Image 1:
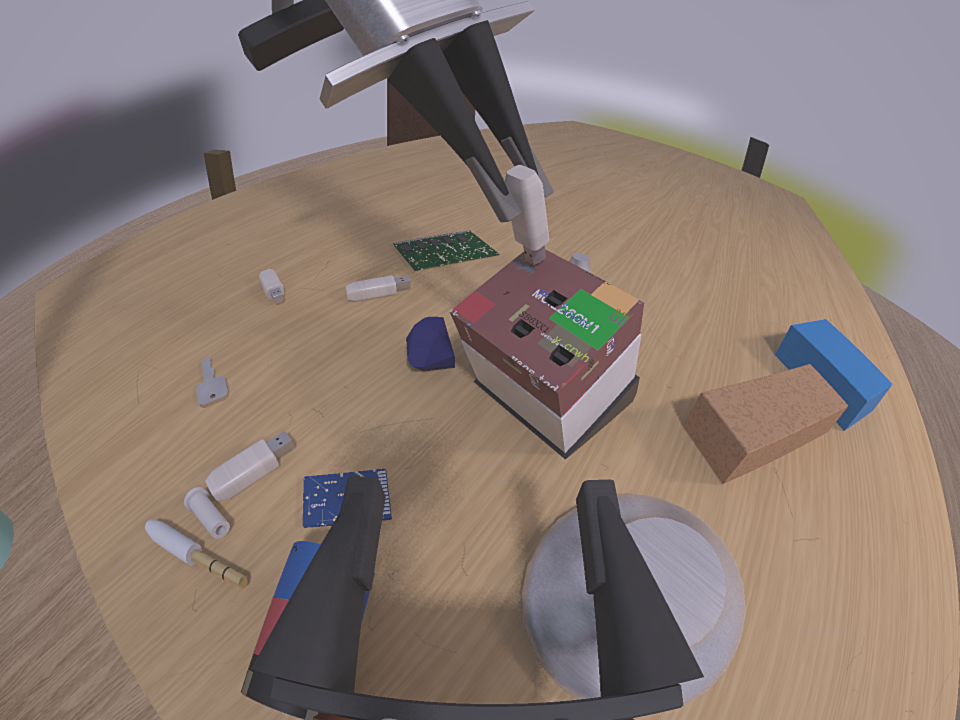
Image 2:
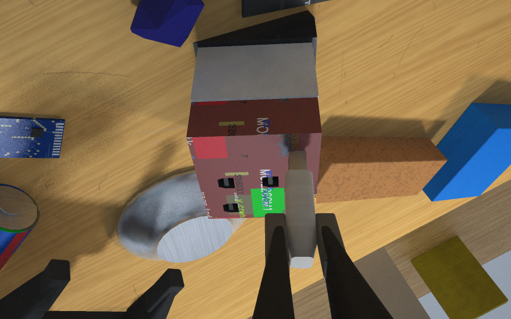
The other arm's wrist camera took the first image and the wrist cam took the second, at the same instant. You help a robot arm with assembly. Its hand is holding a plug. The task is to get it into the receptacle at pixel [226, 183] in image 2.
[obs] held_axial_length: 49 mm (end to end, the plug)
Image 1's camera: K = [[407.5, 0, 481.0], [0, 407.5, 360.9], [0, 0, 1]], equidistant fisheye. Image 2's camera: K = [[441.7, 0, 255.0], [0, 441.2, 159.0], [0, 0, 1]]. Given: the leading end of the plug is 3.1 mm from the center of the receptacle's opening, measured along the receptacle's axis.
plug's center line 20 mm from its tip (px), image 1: [530, 226]
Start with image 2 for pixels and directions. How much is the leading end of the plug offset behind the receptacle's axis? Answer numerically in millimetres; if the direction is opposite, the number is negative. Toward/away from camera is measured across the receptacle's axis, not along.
-24.8
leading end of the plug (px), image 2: [296, 155]
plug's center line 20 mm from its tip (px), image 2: [298, 195]
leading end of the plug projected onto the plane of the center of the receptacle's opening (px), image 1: [535, 263]
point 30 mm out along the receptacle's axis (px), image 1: [509, 279]
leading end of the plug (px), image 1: [534, 258]
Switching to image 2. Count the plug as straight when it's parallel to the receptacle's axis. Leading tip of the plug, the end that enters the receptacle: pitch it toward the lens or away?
Away
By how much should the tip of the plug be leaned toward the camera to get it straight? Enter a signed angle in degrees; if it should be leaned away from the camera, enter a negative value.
-3°
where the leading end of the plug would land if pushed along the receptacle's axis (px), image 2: [296, 150]
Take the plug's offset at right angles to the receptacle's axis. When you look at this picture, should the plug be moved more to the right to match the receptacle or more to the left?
left
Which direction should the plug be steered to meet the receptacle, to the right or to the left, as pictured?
It should be steered to the left.
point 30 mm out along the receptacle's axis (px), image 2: [222, 238]
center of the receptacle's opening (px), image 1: [521, 329]
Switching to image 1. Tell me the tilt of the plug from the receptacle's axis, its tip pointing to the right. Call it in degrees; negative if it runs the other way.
-1
